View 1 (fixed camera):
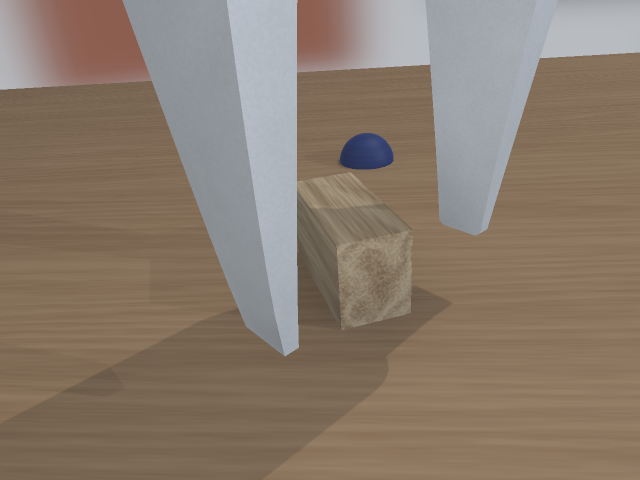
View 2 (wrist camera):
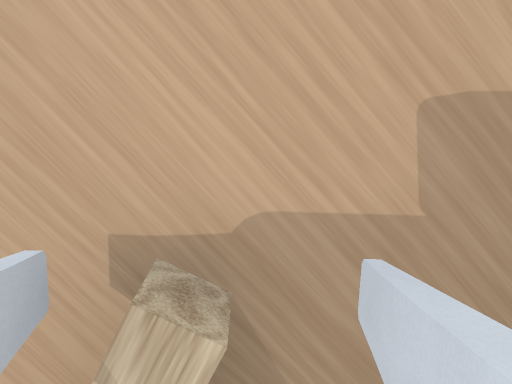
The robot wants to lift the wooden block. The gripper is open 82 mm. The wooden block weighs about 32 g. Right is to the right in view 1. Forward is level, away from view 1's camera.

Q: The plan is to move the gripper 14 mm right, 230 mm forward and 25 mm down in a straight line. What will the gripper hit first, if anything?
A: The wooden block
